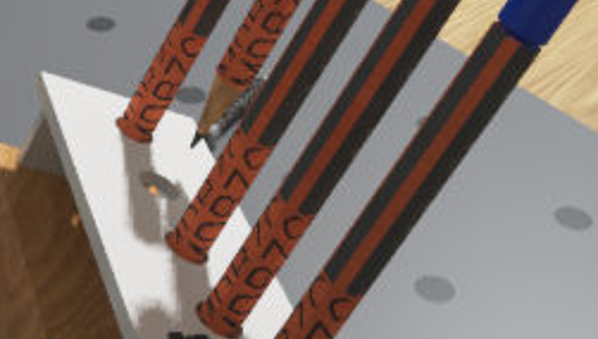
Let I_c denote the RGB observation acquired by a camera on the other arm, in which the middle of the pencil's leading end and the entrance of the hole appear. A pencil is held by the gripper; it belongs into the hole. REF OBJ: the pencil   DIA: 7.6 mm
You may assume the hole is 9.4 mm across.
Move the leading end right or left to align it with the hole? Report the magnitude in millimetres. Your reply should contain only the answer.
left, 1.8 mm

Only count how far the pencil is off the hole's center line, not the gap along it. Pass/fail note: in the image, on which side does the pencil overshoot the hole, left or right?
Right

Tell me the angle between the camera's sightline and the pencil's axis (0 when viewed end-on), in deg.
62.5 degrees

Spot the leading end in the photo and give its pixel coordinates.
(191, 148)

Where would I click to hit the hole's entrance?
(158, 185)

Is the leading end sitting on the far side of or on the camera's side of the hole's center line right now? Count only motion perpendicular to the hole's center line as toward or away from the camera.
far side

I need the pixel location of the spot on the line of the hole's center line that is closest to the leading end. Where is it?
(174, 159)

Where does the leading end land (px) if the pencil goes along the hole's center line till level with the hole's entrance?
(176, 173)

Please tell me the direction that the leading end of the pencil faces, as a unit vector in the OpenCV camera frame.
[-0.42, 0.78, 0.47]

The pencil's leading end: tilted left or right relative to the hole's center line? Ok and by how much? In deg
right, 0.4 degrees

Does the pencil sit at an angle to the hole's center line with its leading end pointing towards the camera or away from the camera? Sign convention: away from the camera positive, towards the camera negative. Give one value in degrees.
3.9

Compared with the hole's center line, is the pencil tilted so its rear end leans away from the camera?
no

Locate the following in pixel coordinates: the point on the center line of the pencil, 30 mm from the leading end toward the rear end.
(261, 29)

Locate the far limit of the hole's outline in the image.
(164, 176)
